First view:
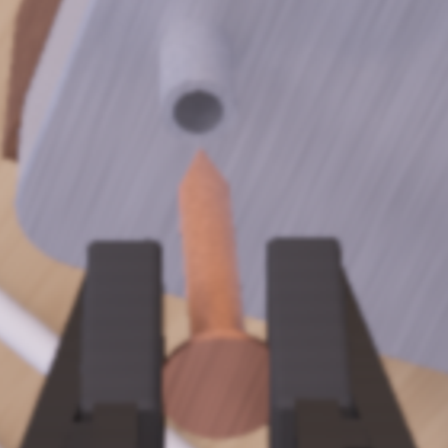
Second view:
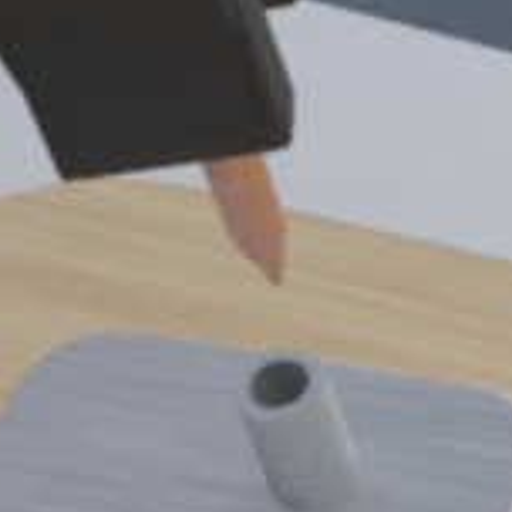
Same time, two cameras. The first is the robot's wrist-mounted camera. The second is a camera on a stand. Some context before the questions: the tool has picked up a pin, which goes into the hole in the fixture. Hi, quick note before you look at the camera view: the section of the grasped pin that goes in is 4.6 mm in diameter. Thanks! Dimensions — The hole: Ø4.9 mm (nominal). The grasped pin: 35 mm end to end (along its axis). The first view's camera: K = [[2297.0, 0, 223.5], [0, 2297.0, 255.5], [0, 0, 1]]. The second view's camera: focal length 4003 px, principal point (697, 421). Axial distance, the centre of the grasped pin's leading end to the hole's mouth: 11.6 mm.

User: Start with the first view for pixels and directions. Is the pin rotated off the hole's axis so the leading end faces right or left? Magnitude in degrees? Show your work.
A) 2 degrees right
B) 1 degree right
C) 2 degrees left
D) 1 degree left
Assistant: Leading end at (200, 151)
30 mm back along its center line: (219, 348)
If it were straight, that would be at (205, 355)
The difference has a component of 13.3 px right
At about 12.47 px/mm, that's 13.3 / 12.47 = 1.1 mm
Its back end leans asin(1.1 / 30) = 2° that way, so its leading end points left
=> C
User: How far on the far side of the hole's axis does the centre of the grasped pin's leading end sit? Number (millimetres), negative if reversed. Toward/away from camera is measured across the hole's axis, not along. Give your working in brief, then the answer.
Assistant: The first view: leading end at (200, 151), hole at (198, 112)
The second view: leading end at (277, 283), hole at (278, 384)
Let g be the gap along the axis, d the offset away from the first view's camera, and s the offset to the right in the first view
s ≈ 0.1 mm
In the first view it looks 3.6 mm out along the axis: 0.53 g + 0.85 d = 3.6
In the second view it looks 2.8 mm across the axis (right is positive): -0.95 d - 0.31 s = 2.8
Solving: g = 11.6 mm, d = -3.0 mm
=> -3.0
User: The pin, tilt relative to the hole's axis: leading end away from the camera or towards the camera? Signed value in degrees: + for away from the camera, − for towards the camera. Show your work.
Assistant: If it were straight, the pin would be seen about 33° from end-on
It's seen about 32° from end-on
Its back end leans 33 - 32 = 1° towards the camera, so its leading end points away from the camera
=> 1
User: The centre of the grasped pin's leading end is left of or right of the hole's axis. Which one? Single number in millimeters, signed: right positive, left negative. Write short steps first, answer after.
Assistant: Leading end at (200, 151), hole at (198, 112)
Gap along the axis ≈ 11.6 mm
Pushed straight in, it lands at (198, 85)
Its miss has a component of 1.2 px right
Scale that way ≈ 10.48 px/mm
Offset = 1.2 / 10.48 = 0.1 mm
=> 0.1
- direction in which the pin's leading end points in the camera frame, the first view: [-0.06, -0.56, 0.83]
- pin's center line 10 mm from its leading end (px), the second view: (246, 198)
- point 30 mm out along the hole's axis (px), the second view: (174, 122)
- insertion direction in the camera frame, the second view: [0.17, 0.63, 0.76]
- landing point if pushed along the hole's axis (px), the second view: (315, 379)
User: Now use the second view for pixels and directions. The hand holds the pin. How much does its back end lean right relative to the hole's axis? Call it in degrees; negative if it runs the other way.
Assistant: 1
